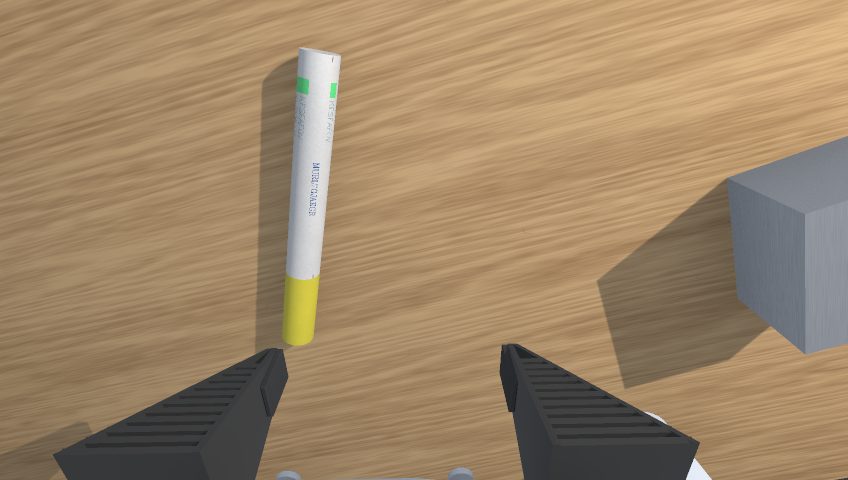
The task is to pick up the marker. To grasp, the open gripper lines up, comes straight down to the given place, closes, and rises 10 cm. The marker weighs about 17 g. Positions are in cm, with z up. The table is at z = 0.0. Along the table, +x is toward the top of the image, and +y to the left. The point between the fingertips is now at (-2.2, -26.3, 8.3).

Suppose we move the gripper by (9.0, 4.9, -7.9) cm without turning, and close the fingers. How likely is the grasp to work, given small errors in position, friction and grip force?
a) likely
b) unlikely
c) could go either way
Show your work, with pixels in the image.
Open fingertips: (187, 49) and (360, 46)
Their height above the table: 0.4 cm
Way in: clear.
The fingers overlap it by 1.3 cm from their tips.
Width at the pads: 1.5 cm
Once gripped, the pads press on it head-on.
Weight: about 17 g
Center of mass: (307, 215), 6.9 cm horizontally from the middle of where it's gripped
The pads can hold that.
Answer: a

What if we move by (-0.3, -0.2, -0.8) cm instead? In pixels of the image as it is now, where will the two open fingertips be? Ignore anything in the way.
(300, 353) and (501, 349)

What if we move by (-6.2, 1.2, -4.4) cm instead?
(306, 399) and (450, 396)

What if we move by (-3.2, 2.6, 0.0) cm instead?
(226, 431) and (421, 428)
